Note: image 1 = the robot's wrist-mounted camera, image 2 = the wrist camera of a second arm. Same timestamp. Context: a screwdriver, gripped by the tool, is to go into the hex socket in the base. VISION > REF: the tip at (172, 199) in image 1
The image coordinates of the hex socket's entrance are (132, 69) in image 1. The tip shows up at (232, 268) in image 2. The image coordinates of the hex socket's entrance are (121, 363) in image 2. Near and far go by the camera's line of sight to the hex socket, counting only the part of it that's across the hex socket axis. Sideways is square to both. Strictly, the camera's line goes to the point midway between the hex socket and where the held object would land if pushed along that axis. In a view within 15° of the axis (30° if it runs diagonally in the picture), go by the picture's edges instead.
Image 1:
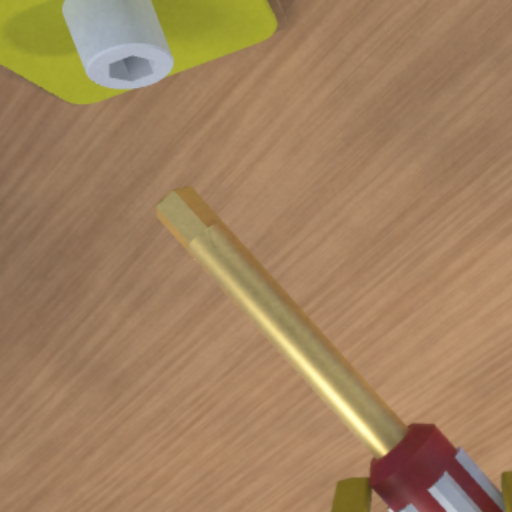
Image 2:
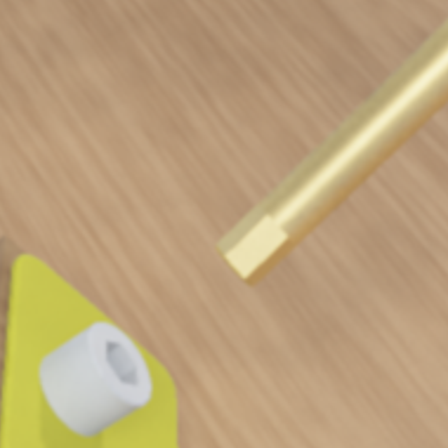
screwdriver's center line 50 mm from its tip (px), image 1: (339, 384)
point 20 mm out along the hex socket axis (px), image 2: (208, 307)
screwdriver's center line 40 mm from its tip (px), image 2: (417, 89)
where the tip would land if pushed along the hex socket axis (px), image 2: (105, 351)
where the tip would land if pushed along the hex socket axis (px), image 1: (117, 60)
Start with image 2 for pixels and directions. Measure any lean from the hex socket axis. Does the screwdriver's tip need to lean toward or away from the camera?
It needs to lean away from the camera.
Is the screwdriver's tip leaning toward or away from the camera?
It's leaning toward the camera.
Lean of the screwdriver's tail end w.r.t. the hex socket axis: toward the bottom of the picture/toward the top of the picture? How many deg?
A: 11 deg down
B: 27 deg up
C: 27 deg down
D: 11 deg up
D
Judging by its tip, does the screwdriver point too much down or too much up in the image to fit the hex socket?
down
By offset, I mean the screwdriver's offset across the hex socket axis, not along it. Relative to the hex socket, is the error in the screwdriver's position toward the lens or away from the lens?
Toward the lens
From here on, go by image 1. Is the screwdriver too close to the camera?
Yes.
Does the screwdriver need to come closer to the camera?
No.
